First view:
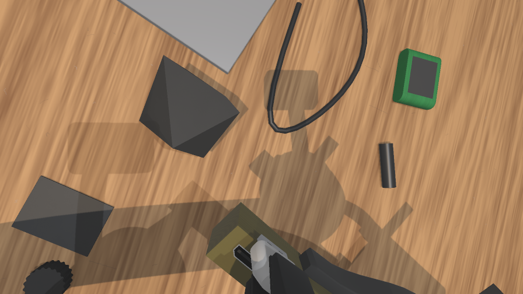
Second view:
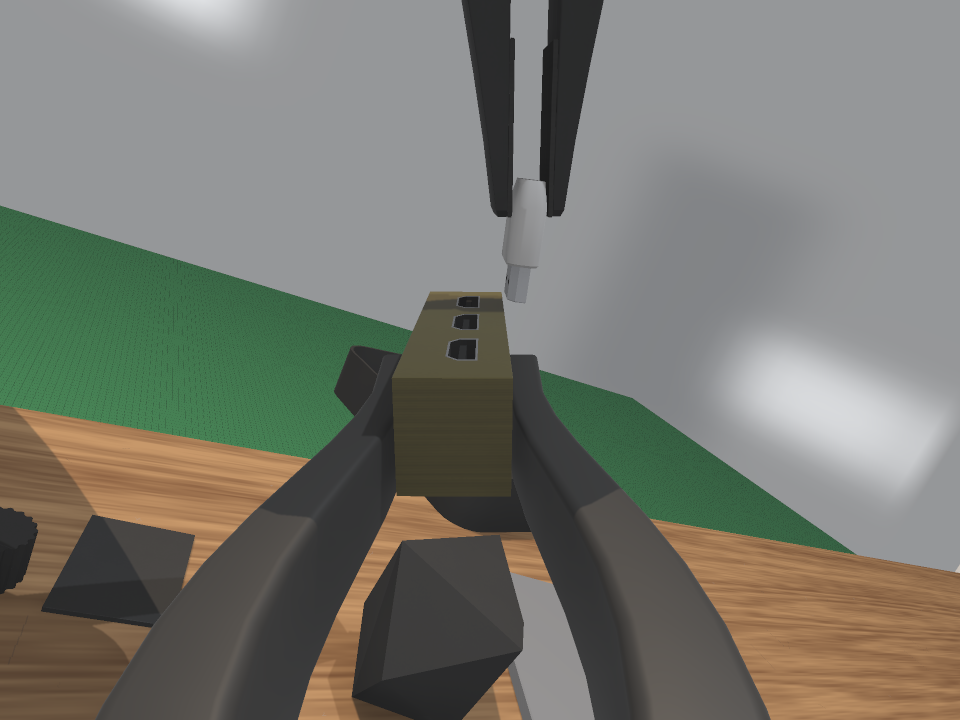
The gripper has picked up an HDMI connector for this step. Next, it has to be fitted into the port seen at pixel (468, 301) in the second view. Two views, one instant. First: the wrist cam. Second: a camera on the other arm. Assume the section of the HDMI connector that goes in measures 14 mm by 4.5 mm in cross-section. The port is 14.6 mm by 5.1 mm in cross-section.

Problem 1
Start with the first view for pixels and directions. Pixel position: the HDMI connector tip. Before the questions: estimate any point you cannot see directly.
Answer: (270, 247)
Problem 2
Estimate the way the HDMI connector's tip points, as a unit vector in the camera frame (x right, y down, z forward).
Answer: [-0.09, -0.21, 0.97]
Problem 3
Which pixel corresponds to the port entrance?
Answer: (247, 259)
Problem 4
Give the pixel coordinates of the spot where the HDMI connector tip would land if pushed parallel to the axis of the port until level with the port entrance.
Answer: (270, 245)
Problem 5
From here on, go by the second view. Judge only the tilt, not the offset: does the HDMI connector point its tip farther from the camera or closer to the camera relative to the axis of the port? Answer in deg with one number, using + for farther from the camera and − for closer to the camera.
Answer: 0
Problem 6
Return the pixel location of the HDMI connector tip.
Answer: (514, 296)
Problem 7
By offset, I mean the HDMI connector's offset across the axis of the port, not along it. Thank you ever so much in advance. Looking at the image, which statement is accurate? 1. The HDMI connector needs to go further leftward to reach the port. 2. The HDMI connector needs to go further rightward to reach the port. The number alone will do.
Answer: 1
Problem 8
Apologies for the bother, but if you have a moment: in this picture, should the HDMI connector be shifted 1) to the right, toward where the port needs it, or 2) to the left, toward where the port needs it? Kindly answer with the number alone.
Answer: 2
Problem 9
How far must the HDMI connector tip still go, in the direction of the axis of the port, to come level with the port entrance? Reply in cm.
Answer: 0.17 cm
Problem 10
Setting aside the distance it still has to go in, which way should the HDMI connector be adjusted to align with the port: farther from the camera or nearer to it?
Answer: Farther
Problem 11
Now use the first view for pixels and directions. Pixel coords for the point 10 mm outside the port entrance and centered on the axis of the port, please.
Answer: (246, 274)
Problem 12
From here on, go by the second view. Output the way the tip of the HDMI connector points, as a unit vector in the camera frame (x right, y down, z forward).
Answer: [-0.12, 0.95, 0.29]
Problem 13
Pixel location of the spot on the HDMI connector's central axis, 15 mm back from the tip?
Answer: (522, 237)
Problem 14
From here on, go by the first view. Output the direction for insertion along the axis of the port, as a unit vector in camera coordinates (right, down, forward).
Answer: [0.00, -0.29, 0.96]
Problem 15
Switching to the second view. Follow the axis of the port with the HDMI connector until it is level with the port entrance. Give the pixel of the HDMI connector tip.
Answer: (513, 303)
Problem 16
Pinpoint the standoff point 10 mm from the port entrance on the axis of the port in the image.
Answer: (468, 262)
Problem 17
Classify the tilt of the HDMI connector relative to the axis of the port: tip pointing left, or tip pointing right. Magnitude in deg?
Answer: 7 deg left
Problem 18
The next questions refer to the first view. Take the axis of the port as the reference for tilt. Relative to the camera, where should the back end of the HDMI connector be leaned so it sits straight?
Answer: Away from the camera
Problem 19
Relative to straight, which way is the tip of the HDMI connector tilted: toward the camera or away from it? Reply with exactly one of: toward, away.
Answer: away
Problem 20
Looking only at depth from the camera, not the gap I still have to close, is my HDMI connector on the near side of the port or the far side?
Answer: It's on the near side.
